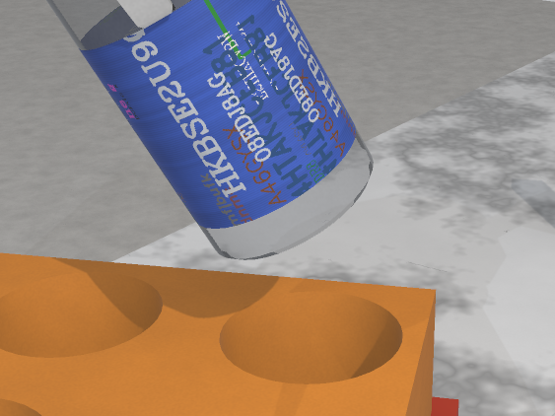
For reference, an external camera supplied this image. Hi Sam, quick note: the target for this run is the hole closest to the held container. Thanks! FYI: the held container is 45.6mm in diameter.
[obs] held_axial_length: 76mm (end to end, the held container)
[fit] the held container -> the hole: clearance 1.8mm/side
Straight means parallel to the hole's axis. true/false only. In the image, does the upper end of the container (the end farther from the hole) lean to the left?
true
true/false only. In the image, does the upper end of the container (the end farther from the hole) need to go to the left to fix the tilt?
false
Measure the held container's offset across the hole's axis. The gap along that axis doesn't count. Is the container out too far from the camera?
No
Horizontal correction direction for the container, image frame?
right
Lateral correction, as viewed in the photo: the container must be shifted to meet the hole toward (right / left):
Right
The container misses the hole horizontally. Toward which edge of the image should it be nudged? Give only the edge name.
right
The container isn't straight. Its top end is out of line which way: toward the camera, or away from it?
toward
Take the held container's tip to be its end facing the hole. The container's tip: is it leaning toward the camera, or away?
away
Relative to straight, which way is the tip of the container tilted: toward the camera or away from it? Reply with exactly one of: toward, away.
away
